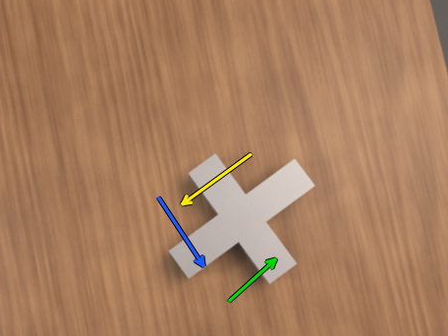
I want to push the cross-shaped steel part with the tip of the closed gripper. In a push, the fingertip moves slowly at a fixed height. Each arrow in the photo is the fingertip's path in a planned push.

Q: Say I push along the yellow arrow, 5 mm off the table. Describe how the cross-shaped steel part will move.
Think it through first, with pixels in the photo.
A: The push goes from [250, 154] to [182, 203].
In the photo, it goes mostly left.
The center of mass is at [240, 218].
The push's line passes above the center of mass.
Pushing left, above the center of mass, turns it counterclockwise.
Answer: It slides, and turns counterclockwise by about 50° (seen from above).
